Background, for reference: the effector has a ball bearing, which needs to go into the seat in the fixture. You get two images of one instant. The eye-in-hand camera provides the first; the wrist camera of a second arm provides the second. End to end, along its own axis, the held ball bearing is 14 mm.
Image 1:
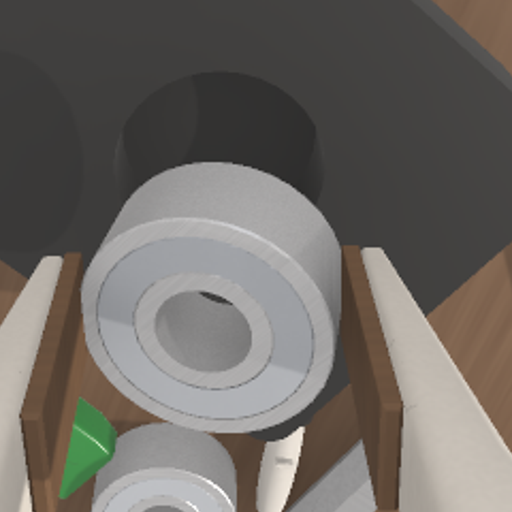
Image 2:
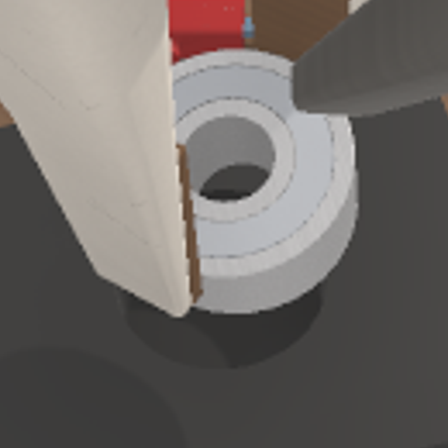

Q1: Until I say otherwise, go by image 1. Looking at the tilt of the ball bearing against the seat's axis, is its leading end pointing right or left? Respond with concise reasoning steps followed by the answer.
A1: Leading end at (225, 267)
10 mm back along its center line: (210, 310)
If it were straight, that would be at (226, 309)
The difference has a component of 16.2 px left
At about 7.62 px/mm, that's 16.2 / 7.62 = 2.1 mm
Its rear end leans asin(2.1 / 10) = 12° that way, so its leading end points right
So: right

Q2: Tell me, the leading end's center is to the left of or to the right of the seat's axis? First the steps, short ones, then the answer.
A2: Leading end at (225, 267), seat at (219, 170)
Gap along the axis ≈ 22.0 mm
Pushed straight in, it lands at (223, 193)
Its miss has a component of 3.9 px right
Scale that way ≈ 6.15 px/mm
Offset = 3.9 / 6.15 = 0.6 mm
So: right

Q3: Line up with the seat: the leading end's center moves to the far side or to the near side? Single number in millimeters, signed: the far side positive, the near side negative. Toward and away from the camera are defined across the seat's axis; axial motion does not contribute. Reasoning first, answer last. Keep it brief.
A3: Image 1: leading end at (225, 267), seat at (219, 170)
Image 2: leading end at (240, 203), seat at (220, 275)
Let g be the gap along the axis, d the offset away from image 1's camera, and s the offset to the right in image 1
s ≈ 0.6 mm
In image 1 it looks 13.6 mm out along the axis: 0.45 g + 0.89 d = 13.6
In image 2 it looks 10.1 mm out along the axis: 0.54 g - 0.52 d + 0.66 s = 10.1
Solving: g = 22.0 mm, d = 4.2 mm
So: -4.2

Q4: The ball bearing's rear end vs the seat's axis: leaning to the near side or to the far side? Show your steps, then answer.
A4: Leading end at (225, 267)
10 mm back along its center line: (210, 310)
If it were straight, that would be at (226, 309)
The difference has a component of 2.6 px to the far side
At about 6.43 px/mm, that's 2.6 / 6.43 = 0.4 mm
Its rear end leans asin(0.4 / 10) = 2° that way, so its leading end points to the near side
So: far side

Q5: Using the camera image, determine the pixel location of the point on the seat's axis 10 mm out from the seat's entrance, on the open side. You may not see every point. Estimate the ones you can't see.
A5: (219, 199)

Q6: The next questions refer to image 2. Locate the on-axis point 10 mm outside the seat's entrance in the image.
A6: (217, 240)

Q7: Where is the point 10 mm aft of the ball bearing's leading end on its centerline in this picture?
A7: (231, 173)

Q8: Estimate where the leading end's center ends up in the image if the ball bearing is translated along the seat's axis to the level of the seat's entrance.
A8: (245, 285)

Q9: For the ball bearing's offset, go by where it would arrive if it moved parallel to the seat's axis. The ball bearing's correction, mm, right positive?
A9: -3.8 mm

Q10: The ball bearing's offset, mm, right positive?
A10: 3.8 mm
